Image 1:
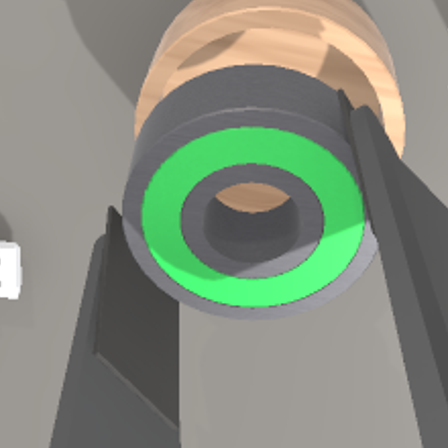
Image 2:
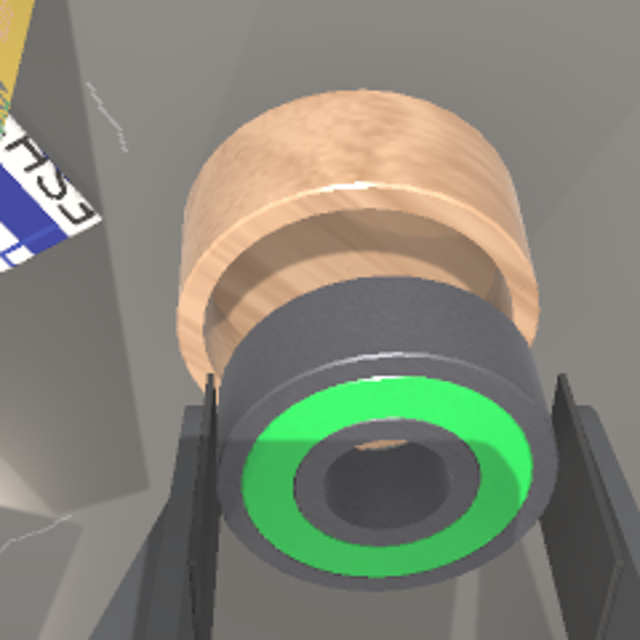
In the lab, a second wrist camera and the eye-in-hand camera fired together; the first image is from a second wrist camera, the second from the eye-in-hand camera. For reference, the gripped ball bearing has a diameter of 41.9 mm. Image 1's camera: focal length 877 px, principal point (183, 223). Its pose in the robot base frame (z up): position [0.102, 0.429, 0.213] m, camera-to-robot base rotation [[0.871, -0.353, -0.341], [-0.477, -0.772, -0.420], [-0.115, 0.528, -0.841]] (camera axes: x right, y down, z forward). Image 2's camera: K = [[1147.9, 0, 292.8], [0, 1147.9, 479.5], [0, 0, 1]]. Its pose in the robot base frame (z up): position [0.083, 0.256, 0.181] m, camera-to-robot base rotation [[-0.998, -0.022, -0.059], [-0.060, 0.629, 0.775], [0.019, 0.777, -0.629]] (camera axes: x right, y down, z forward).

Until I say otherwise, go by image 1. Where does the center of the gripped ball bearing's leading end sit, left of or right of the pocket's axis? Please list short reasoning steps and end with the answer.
Leading end at (252, 174), pocket at (267, 139)
Gap along the axis ≈ 13.0 mm
Pushed straight in, it lands at (256, 141)
Its miss has a component of 10.9 px left
Scale that way ≈ 5.43 px/mm
Offset = 10.9 / 5.43 = 2.0 mm
Final answer: Left
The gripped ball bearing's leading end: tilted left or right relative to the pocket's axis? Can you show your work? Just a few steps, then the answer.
Leading end at (252, 174)
10 mm back along its center line: (252, 208)
If it were straight, that would be at (249, 204)
The difference has a component of 2.6 px right
At about 6.14 px/mm, that's 2.6 / 6.14 = 0.4 mm
Its rear end leans asin(0.4 / 10) = 2° that way, so its leading end points left
Final answer: Left
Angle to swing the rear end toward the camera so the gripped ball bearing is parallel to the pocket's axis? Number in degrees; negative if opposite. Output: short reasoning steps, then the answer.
Leading end at (252, 174)
10 mm back along its center line: (252, 208)
If it were straight, that would be at (249, 204)
The difference has a component of 3.8 px away from the camera
At about 5.26 px/mm, that's 3.8 / 5.26 = 0.7 mm
Its rear end leans asin(0.7 / 10) = 4° that way, so its leading end points toward the camera
Final answer: 4
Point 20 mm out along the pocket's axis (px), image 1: (263, 193)
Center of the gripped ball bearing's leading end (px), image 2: (377, 406)
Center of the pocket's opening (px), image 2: (357, 334)
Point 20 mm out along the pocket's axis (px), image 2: (366, 444)
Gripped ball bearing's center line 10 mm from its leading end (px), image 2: (383, 461)
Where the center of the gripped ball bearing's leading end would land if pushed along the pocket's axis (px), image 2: (371, 337)
